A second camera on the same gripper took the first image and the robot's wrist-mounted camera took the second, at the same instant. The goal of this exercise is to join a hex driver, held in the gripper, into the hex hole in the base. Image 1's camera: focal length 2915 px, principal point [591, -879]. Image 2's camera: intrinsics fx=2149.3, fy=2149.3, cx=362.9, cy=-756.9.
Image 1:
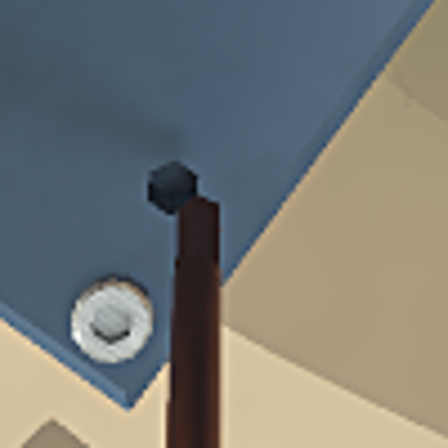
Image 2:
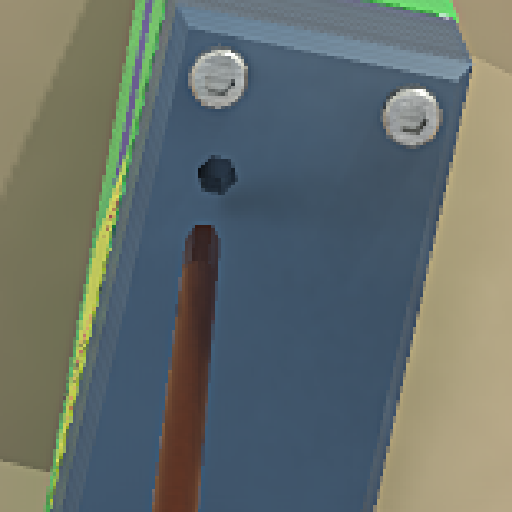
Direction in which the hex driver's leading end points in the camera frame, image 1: [-0.12, -0.05, 0.99]
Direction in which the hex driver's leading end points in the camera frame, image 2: [-0.04, 0.10, 0.99]
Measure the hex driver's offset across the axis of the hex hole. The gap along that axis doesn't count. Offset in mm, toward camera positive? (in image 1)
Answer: 1 mm
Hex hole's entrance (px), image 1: [172, 188]
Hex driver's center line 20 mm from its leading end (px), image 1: [195, 351]
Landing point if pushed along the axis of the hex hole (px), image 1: [204, 170]
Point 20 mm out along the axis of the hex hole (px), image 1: [158, 287]
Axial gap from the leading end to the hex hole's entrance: 10 mm
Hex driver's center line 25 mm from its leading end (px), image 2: [191, 348]
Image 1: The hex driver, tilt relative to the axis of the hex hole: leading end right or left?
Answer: Left
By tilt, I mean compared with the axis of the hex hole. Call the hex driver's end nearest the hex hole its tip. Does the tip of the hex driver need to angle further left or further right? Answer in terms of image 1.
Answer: Further right
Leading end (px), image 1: [199, 216]
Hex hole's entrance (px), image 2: [217, 175]
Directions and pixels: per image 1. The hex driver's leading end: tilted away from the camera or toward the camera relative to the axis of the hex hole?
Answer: Toward
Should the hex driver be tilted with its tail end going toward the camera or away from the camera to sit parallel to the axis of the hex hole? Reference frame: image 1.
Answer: Toward
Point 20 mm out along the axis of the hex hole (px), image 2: [223, 263]
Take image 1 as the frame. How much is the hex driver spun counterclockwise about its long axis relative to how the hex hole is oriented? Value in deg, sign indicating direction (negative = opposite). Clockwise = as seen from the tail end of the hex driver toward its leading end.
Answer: 11
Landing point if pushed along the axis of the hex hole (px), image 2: [200, 196]
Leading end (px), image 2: [203, 239]
